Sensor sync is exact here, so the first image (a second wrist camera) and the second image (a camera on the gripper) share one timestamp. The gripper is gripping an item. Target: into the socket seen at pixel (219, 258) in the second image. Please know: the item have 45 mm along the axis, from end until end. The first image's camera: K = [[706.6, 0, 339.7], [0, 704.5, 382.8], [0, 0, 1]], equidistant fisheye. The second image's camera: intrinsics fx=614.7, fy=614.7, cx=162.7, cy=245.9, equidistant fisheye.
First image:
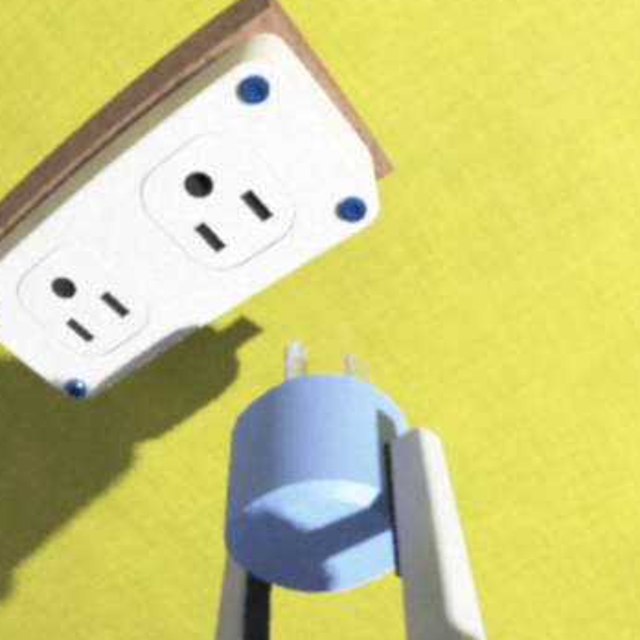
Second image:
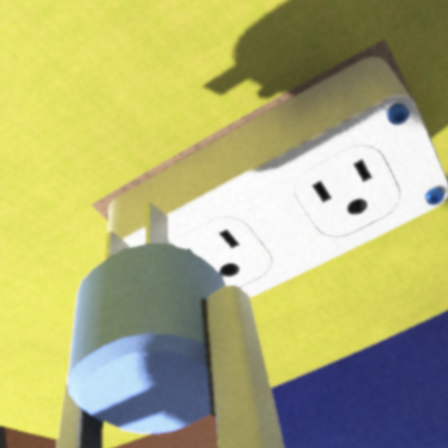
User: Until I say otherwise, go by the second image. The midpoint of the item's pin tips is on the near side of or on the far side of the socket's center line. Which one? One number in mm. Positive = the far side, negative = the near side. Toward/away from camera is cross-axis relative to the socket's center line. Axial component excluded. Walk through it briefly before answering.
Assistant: The second image: tip at (152, 235), socket at (219, 258)
The first image: tip at (316, 364), socket at (217, 204)
Let g be the gap along the axis, d the offset away from the second image's camera, and s the offset to the right in the second image
s ≈ -17.2 mm
In the second image it looks -7.6 mm out along the axis: 0.71 g + 0.71 d + 0.05 s = -7.6
In the first image it looks 27.1 mm out along the axis: 0.49 g - 0.8 d + 0.33 s = 27.1
Solving: g = 19.5 mm, d = -29.0 mm
=> -29.0
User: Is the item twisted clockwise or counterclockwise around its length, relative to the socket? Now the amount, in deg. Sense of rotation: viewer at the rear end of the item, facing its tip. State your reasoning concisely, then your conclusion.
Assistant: Across its tip, its midline runs from (131, 250) to (174, 220)
Matched to the socket, that would run from (128, 248) to (176, 222)
So it's rolled about 8° counterclockwise
=> counterclockwise, 8 degrees
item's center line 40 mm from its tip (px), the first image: (321, 524)
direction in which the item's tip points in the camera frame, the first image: [-0.04, -0.69, 0.72]
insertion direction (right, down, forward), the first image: [-0.03, -0.68, 0.73]
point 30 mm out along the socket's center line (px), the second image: (230, 339)
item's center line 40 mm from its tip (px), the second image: (152, 373)
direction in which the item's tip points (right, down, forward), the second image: [-0.01, -0.68, 0.73]
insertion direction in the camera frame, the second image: [-0.03, -0.68, 0.73]
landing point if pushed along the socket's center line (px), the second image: (151, 186)
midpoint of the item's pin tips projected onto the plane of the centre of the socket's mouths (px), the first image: (316, 307)
